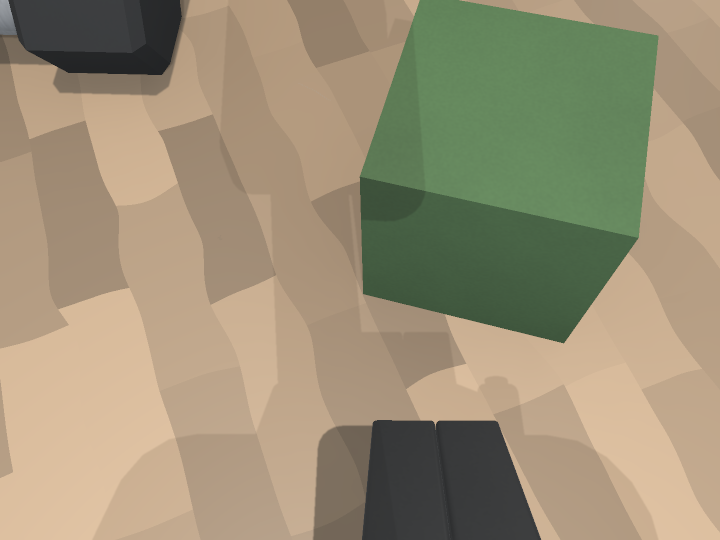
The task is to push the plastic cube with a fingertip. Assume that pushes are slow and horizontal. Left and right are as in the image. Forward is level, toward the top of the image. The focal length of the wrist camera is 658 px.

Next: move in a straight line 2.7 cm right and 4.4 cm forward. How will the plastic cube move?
It slides, and turns counterclockwise by about 20° (seen from above).

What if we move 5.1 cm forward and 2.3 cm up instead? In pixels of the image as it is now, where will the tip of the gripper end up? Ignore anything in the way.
(429, 126)

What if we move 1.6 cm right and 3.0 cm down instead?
(499, 493)
